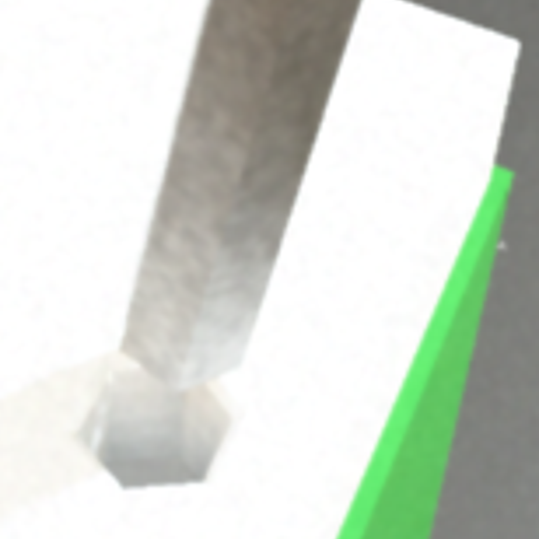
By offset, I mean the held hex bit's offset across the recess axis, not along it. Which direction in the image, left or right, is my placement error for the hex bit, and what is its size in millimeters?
Right, 1.0 mm
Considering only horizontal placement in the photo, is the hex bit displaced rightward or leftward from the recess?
It's displaced rightward.
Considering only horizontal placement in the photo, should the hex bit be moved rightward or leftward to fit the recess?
It should be moved leftward.
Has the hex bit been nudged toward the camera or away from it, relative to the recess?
Away from it
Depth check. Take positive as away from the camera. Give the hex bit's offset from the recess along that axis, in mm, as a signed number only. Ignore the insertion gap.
+2.7
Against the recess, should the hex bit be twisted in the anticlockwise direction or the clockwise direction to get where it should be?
clockwise
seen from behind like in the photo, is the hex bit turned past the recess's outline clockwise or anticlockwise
anticlockwise
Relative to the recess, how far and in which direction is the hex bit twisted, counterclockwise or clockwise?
It's twisted 18.4° counterclockwise.
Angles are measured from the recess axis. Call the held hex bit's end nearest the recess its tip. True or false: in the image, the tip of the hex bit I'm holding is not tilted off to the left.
False
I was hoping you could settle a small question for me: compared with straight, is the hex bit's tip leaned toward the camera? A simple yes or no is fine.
No
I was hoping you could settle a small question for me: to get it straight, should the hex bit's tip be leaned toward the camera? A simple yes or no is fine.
Yes
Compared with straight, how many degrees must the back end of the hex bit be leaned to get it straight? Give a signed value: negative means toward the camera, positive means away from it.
+2.4°
